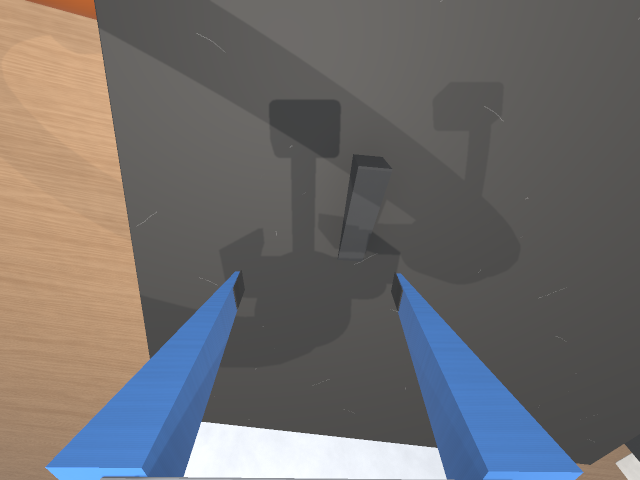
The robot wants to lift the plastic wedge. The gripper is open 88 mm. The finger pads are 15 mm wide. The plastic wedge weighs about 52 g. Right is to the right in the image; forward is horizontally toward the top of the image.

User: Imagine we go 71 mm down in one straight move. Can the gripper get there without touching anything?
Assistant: Yes.
